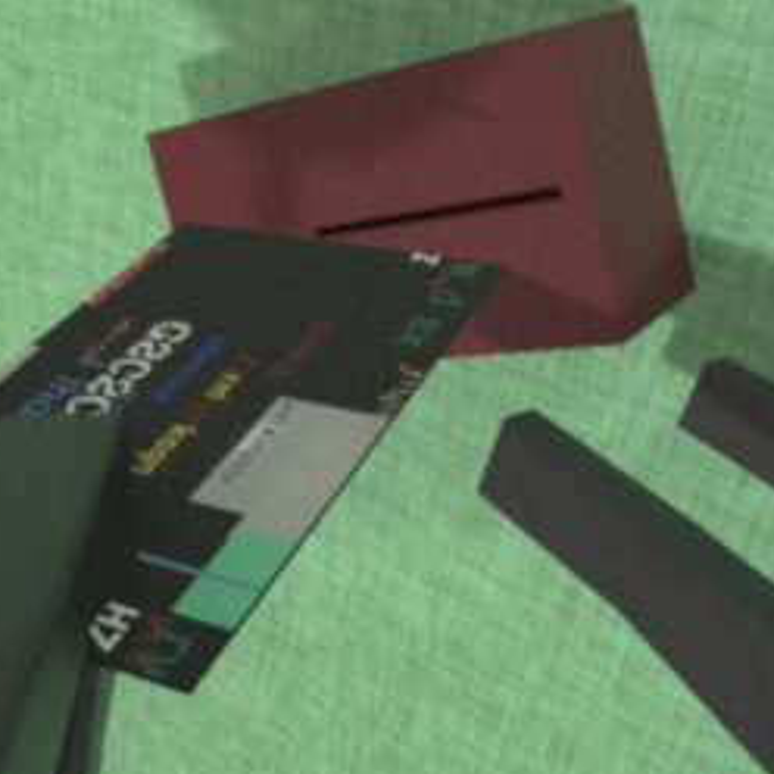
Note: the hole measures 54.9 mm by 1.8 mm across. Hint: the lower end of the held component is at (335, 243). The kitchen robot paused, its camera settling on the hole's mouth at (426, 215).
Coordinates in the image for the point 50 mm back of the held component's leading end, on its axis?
(156, 422)

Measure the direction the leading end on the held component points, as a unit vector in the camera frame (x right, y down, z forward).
[0.47, -0.46, 0.75]

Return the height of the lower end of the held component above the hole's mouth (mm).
48 mm

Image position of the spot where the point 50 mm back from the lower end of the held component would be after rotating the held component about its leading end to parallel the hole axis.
(102, 344)

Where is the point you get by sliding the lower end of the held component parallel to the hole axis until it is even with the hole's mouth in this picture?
(485, 178)

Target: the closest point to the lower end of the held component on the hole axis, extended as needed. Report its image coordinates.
(273, 284)

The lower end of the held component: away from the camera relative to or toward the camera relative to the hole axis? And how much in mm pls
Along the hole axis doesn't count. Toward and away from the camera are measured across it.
toward, 15 mm

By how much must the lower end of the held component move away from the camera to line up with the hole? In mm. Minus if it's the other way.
15

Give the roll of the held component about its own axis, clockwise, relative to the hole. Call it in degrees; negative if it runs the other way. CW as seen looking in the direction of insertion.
17

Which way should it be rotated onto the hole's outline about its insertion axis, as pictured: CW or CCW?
CCW

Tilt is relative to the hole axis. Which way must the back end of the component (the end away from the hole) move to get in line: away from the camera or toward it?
Away from the camera

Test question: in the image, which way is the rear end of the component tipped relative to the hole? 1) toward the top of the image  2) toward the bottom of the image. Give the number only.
2

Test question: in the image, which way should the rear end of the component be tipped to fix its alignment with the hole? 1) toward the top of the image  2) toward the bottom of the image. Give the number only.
1
